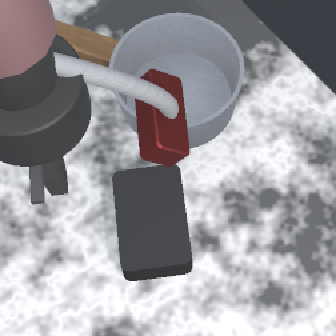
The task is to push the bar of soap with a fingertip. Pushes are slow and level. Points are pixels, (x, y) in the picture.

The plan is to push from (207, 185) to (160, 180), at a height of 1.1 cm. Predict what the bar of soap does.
It slides, and turns counterclockwise by about 25° (seen from above).
